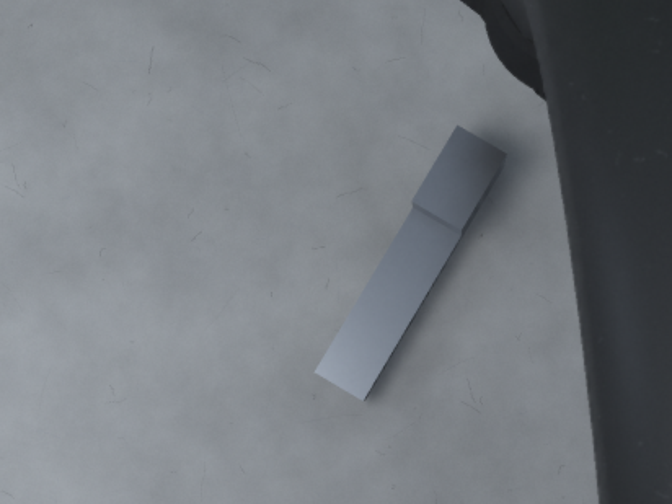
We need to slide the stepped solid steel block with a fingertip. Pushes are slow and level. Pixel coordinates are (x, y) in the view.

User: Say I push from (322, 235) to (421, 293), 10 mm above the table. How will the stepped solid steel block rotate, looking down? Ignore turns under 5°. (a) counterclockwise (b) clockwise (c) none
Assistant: a
